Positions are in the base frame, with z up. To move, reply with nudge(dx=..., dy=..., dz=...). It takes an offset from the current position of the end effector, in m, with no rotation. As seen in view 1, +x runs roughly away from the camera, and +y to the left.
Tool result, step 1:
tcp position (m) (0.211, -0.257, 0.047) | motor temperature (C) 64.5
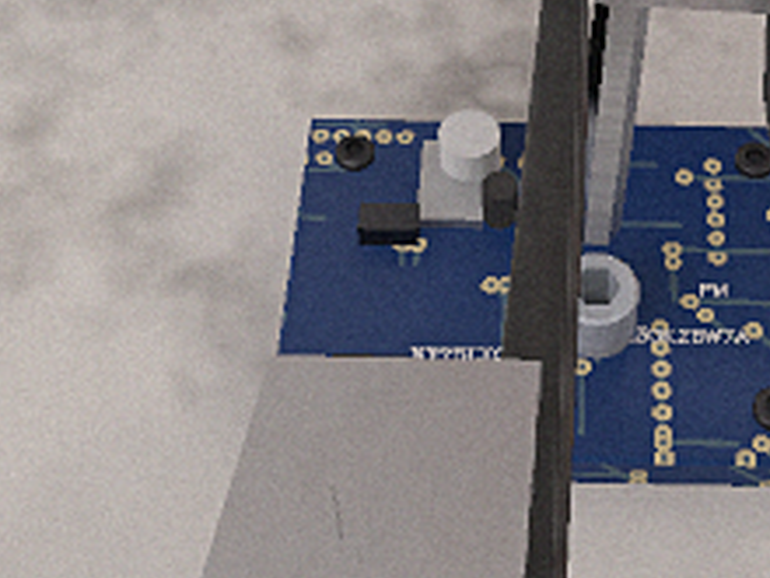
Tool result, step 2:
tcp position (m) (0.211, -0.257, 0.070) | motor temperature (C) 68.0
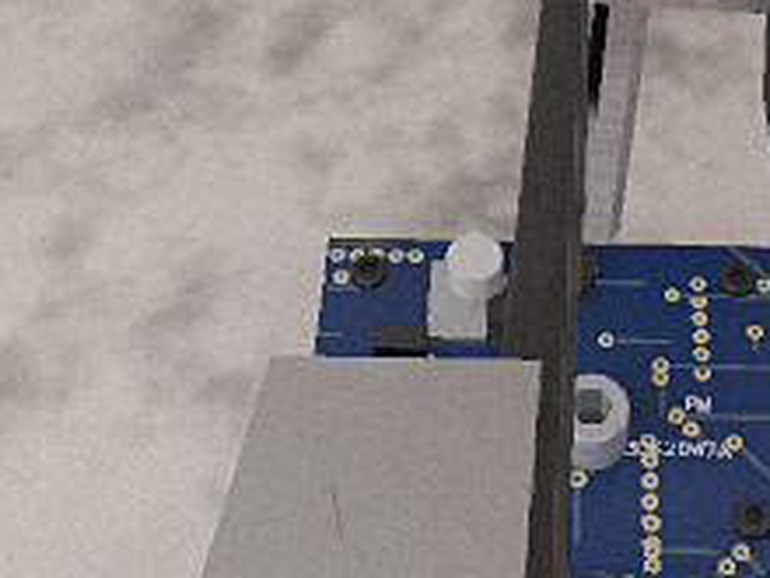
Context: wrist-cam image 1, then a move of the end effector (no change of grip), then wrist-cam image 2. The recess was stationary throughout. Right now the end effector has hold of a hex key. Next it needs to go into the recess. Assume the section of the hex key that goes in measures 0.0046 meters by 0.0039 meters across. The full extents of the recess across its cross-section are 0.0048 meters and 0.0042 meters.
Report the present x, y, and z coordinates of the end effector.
(0.211, -0.257, 0.070)
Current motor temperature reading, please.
68.0 C
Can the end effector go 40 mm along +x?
nudge(dx=0.040, dy=0.000, dz=0.000)
